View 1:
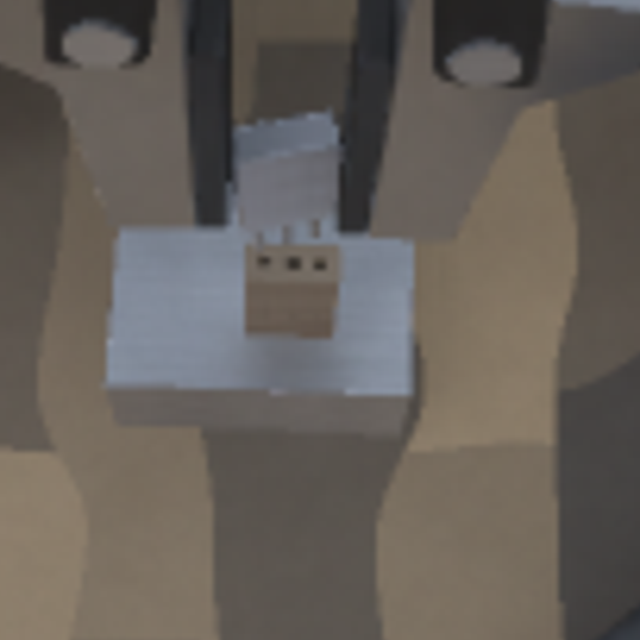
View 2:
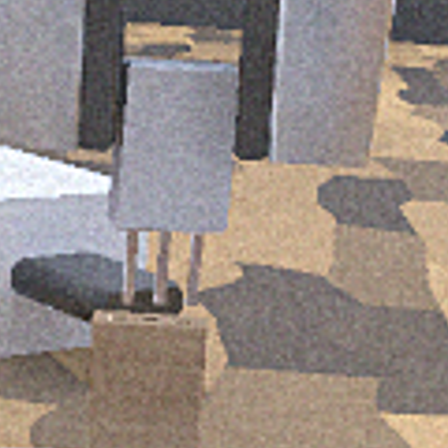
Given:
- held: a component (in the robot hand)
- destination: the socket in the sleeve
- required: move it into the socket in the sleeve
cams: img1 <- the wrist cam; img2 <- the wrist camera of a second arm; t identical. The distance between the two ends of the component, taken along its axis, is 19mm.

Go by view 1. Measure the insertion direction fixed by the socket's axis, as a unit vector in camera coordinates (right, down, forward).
[-0.10, 0.18, 0.98]

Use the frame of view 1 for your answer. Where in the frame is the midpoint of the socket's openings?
(292, 262)

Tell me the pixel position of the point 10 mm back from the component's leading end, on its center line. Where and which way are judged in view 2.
(170, 176)

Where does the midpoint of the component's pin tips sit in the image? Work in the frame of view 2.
(159, 303)

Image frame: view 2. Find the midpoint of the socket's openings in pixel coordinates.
(150, 319)

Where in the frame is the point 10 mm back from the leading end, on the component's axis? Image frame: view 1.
(285, 187)

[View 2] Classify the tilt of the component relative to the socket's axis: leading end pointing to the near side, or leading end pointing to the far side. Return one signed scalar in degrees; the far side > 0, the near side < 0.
1

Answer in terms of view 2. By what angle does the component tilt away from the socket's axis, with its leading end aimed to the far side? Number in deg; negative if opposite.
1

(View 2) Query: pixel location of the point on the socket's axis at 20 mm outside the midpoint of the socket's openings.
(166, 64)

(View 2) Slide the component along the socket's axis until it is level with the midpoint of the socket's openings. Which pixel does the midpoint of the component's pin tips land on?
(157, 324)

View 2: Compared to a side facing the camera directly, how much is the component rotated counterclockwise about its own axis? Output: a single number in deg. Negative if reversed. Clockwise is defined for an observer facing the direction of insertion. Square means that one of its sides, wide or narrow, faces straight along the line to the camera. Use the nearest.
13

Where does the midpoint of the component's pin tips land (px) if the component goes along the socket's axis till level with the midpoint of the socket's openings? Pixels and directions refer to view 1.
(286, 247)

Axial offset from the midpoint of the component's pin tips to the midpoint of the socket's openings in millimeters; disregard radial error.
1.7 mm

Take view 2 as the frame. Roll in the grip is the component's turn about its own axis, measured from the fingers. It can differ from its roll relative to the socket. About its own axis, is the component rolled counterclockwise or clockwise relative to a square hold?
Counterclockwise

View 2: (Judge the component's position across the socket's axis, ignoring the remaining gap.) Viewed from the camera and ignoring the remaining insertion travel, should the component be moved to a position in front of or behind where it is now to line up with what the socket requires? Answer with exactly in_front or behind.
behind

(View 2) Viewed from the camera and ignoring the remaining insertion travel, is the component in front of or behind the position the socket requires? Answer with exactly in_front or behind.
in_front

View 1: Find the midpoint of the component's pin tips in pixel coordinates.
(286, 240)

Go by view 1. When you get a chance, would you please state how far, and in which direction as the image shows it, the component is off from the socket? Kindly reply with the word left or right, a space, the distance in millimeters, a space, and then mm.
left 0.7 mm

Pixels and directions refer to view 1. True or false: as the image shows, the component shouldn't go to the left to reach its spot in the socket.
True
